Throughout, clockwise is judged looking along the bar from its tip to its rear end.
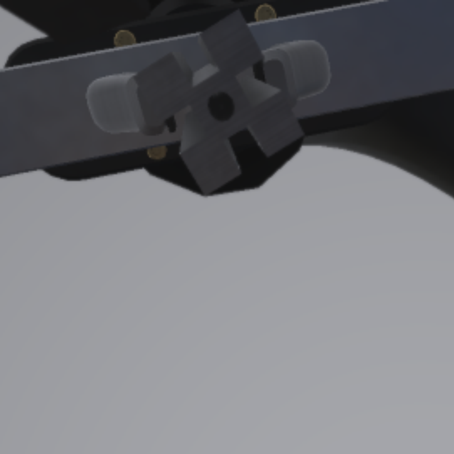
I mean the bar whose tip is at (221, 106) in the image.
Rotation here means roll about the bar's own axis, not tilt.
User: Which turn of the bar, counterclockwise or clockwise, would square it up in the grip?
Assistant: clockwise
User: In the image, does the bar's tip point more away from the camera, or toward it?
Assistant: toward
